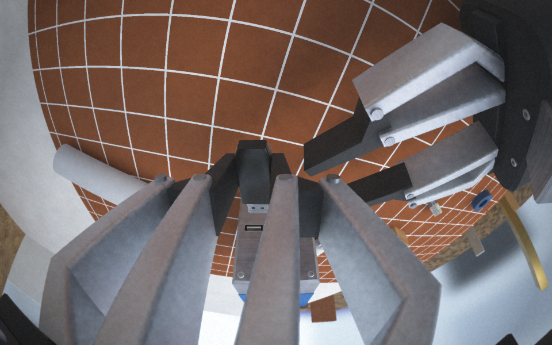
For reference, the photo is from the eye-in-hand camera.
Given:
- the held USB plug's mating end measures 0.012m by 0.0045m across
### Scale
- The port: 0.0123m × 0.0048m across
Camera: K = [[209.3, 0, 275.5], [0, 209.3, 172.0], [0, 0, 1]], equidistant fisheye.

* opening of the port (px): (253, 227)
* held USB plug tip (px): (258, 210)
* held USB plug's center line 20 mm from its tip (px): (256, 189)
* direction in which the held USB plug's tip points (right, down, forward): [0.00, 0.72, 0.69]
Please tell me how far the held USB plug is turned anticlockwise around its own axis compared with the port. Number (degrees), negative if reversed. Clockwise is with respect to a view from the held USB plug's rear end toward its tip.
-1
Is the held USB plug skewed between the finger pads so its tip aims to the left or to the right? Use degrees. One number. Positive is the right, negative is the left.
0
